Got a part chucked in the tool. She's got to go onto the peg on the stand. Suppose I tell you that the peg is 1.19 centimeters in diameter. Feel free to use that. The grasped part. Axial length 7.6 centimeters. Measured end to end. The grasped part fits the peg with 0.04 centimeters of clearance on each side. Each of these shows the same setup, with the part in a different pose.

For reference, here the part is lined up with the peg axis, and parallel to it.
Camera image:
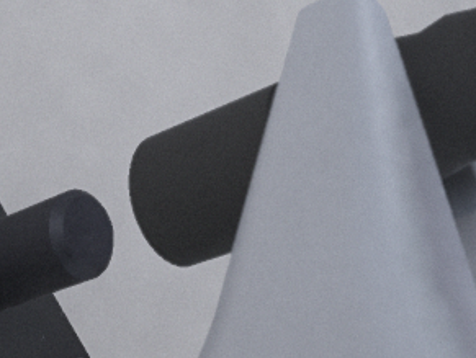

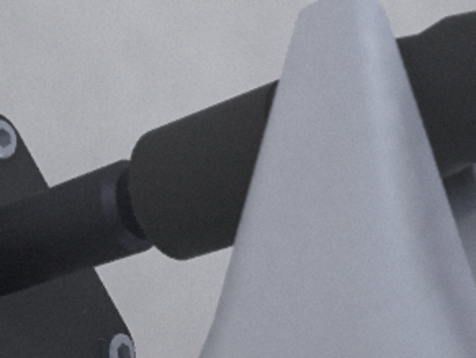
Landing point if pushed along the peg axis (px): [142, 203]
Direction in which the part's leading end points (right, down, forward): [-0.82, 0.39, 0.42]
